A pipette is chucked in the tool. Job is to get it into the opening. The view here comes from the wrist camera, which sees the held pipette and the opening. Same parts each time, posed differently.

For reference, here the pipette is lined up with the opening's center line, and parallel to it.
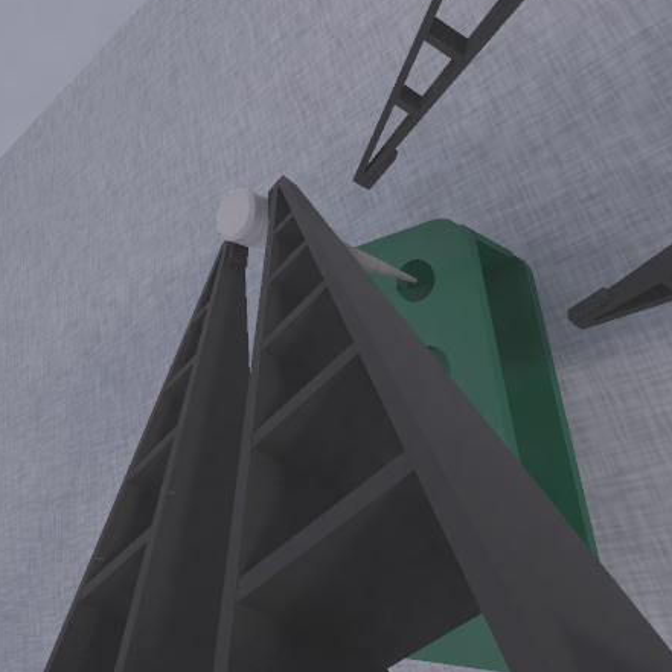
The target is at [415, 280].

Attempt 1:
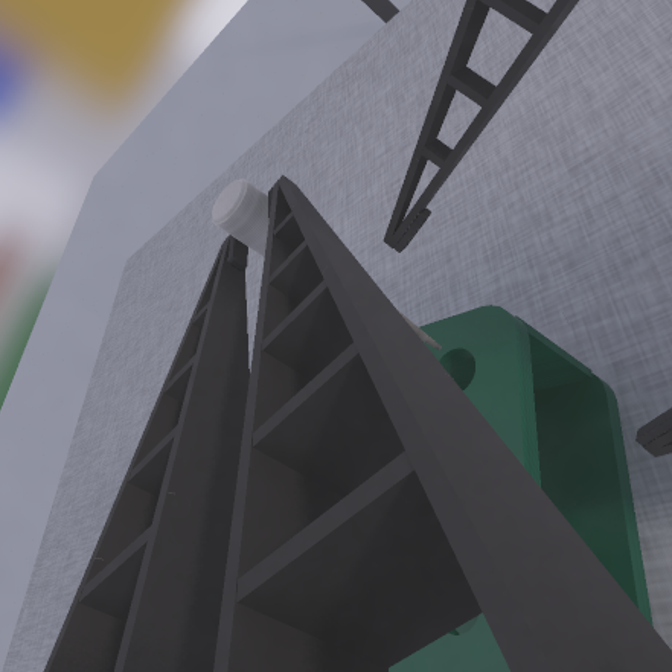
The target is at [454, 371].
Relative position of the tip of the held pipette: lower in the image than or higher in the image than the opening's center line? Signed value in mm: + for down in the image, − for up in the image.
-4

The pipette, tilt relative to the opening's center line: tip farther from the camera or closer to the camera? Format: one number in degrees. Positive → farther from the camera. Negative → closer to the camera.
1

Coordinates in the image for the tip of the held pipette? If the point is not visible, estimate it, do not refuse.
[439, 347]

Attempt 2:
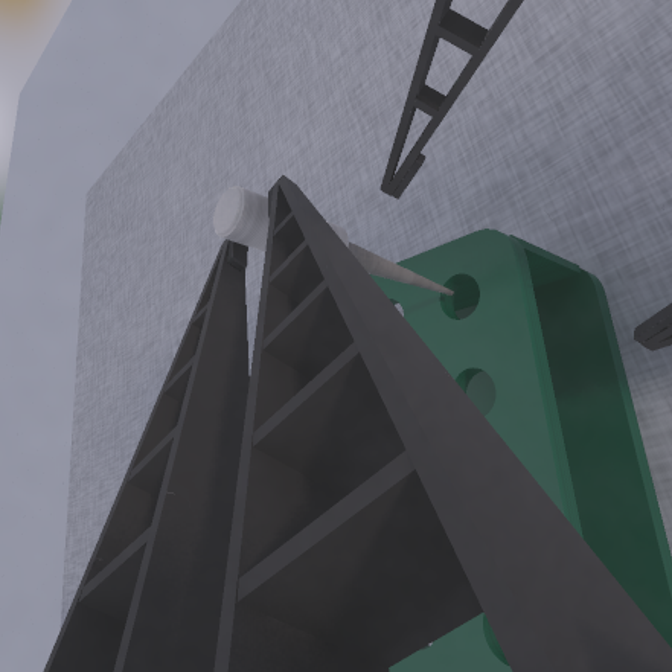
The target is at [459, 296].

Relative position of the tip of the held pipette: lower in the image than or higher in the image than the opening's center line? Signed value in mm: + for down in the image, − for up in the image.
0

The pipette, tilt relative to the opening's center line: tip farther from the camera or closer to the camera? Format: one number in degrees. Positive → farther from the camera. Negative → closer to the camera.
-2

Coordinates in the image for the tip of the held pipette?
[451, 292]

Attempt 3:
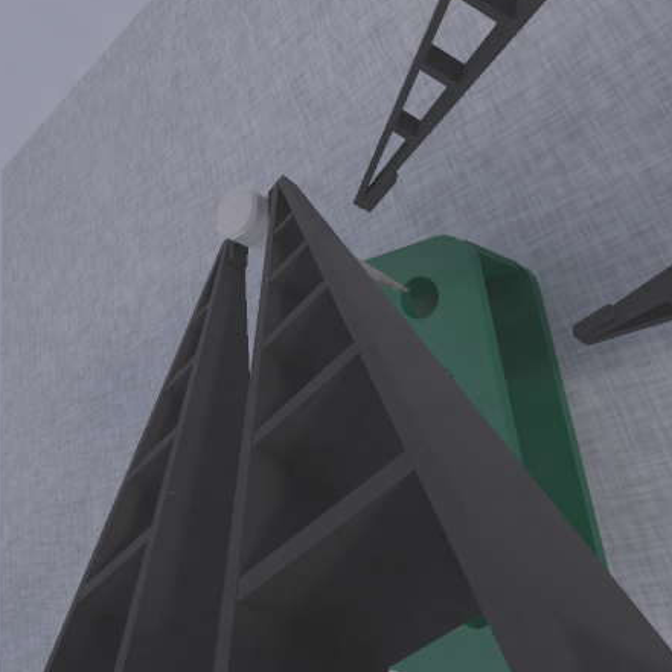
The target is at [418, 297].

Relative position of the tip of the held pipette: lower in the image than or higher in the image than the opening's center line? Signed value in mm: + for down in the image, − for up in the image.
-1

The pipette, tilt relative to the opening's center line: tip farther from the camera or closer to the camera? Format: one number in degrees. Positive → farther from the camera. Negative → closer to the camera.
2

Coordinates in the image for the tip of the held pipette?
[405, 290]

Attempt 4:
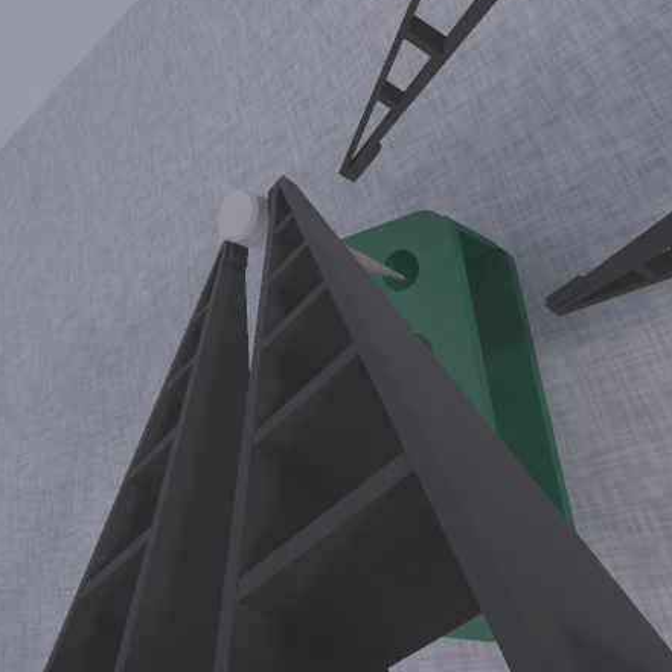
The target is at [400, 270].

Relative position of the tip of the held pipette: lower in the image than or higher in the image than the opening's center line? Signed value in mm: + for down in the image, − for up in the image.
2

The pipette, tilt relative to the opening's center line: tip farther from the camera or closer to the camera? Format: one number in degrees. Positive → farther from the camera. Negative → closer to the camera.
3

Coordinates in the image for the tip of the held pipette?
[403, 278]

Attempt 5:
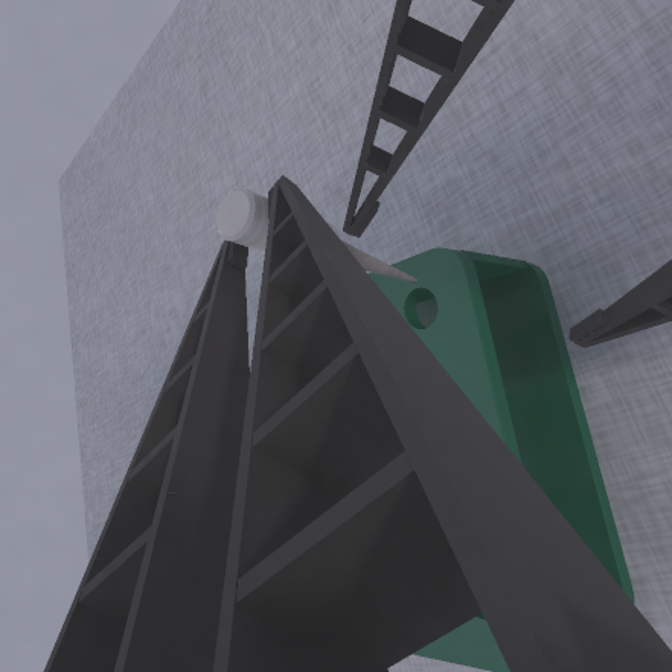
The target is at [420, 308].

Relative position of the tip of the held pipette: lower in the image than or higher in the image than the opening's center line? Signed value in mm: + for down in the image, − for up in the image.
-9

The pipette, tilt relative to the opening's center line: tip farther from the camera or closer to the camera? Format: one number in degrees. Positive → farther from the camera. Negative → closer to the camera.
7

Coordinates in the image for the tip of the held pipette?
[414, 280]

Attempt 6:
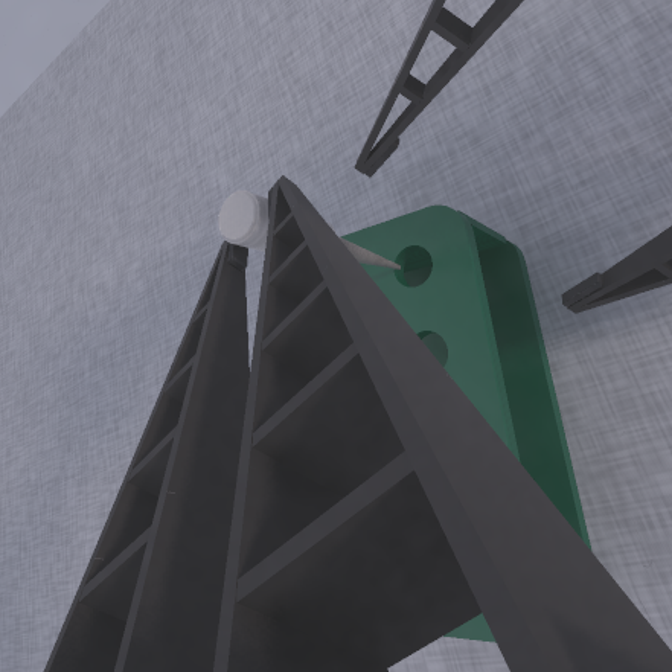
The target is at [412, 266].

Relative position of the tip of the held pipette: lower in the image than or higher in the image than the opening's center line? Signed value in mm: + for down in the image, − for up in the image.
2

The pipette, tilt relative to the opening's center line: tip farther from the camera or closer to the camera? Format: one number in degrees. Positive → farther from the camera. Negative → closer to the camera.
3

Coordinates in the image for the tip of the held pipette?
[399, 267]

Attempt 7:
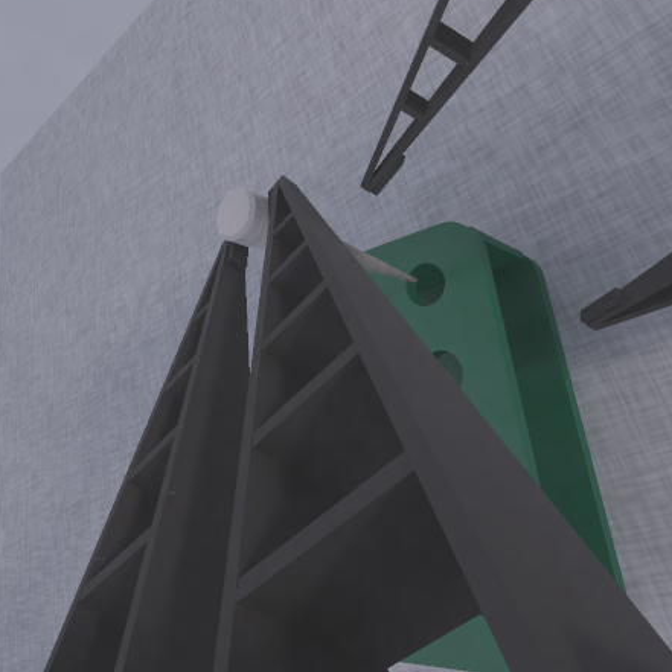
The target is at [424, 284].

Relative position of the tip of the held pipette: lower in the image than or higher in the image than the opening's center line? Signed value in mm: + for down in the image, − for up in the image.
0

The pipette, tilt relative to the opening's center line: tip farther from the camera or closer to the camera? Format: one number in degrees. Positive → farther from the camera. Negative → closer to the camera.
1

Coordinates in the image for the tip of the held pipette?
[414, 280]
